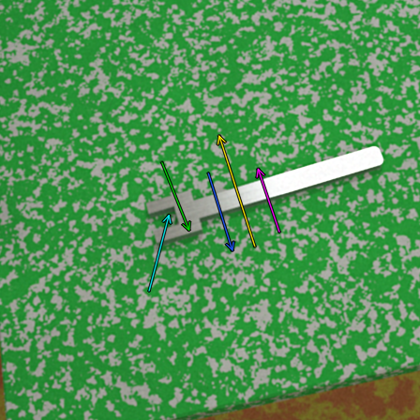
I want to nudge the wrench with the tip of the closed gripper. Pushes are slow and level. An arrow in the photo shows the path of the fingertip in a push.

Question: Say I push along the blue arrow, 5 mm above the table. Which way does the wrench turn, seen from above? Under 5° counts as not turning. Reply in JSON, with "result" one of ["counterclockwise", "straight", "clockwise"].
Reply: {"result": "counterclockwise"}
